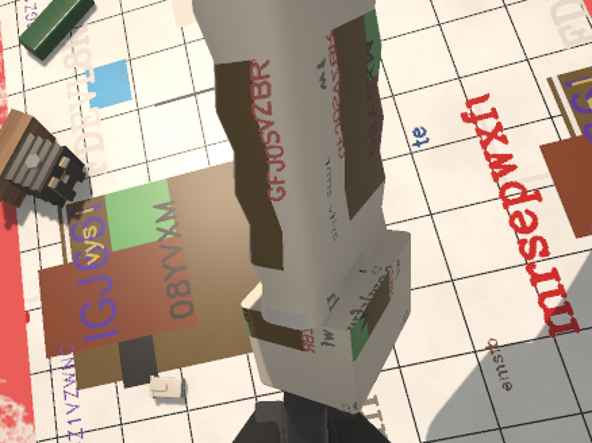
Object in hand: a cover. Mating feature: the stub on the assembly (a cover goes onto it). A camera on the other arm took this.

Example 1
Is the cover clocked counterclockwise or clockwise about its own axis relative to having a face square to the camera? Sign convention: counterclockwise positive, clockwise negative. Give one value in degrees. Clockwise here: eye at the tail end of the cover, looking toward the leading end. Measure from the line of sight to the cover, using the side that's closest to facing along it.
-27.7
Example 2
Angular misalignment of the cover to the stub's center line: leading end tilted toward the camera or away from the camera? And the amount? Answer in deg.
Away, 5.8°
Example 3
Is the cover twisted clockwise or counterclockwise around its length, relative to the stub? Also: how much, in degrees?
Clockwise, 26.4°
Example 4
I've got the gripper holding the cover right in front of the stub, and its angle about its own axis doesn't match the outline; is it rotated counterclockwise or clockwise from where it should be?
It's rotated 26.4° clockwise from where it should be.
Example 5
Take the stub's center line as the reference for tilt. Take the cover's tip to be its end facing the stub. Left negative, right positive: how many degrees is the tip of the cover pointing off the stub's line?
5.5°
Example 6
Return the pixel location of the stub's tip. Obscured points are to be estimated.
x=305, y=384
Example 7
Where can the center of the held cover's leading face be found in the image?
x=338, y=345
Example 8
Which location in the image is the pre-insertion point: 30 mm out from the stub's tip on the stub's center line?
x=299, y=215
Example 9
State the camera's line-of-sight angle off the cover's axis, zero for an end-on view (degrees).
47.6°
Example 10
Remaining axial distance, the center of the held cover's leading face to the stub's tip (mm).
8.1 mm
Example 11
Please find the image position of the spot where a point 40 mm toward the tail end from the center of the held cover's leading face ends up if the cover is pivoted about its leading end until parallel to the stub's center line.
x=342, y=63
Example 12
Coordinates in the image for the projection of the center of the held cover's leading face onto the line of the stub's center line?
x=304, y=345
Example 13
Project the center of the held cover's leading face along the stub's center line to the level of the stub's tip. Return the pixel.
x=338, y=385
